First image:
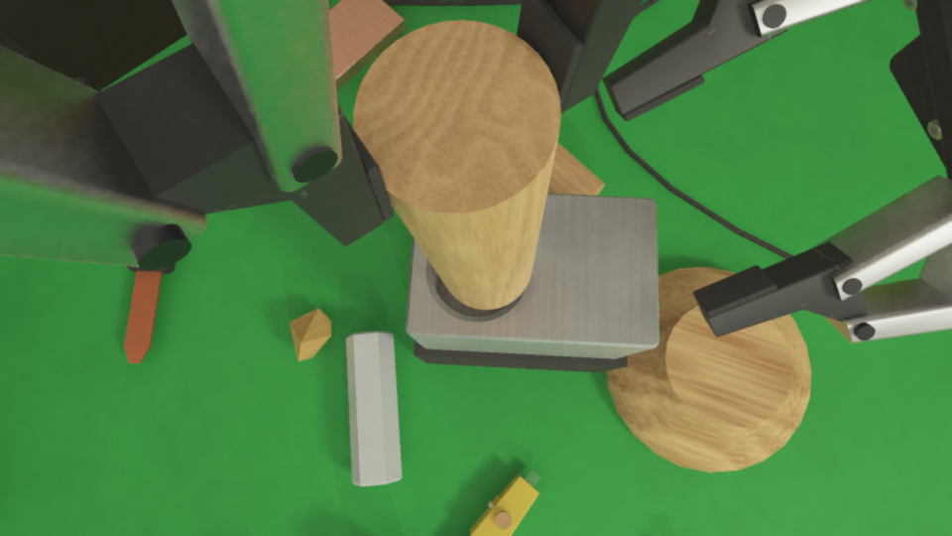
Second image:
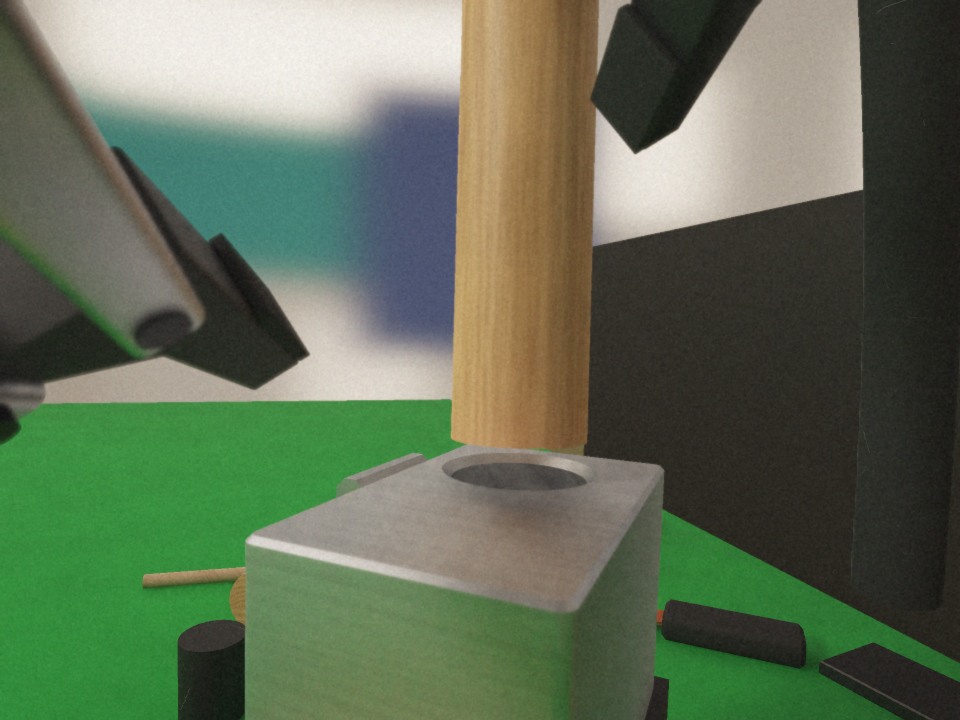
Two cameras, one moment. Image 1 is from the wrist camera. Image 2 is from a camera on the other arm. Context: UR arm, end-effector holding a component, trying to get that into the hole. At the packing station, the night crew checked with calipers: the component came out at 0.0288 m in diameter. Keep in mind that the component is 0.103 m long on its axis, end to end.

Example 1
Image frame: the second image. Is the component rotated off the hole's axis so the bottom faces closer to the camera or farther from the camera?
Closer
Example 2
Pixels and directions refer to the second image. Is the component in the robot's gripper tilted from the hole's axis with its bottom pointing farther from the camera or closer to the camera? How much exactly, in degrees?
3° closer
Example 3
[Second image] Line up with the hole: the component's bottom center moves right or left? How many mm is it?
0 mm
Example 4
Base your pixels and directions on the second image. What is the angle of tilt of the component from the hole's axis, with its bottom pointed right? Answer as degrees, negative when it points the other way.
0
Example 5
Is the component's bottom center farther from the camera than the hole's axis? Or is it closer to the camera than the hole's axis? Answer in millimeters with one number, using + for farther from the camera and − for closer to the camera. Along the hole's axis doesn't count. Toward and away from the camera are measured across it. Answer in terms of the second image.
-3
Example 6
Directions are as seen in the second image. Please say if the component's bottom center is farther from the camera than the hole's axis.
No
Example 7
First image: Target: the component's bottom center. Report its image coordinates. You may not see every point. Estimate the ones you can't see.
[486, 264]
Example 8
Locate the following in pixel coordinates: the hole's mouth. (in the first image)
[477, 270]
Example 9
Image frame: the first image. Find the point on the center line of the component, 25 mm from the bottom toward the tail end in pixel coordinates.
[482, 245]
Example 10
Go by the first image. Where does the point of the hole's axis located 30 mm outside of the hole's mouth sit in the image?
[476, 247]
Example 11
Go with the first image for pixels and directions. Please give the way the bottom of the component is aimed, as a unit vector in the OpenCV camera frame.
[0.06, 0.20, 0.98]
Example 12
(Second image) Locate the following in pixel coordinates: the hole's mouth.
[518, 469]
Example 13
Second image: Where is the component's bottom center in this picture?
[518, 438]
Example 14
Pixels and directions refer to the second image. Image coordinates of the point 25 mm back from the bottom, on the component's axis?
[521, 321]
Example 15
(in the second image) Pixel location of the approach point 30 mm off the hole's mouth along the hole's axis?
[523, 332]
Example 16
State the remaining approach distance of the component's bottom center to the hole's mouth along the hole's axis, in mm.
7 mm
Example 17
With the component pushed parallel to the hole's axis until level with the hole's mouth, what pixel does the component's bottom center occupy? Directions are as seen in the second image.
[517, 472]
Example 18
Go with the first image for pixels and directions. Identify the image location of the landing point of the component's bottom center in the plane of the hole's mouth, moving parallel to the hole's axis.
[486, 269]
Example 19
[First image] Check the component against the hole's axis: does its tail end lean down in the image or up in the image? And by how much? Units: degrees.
1° down
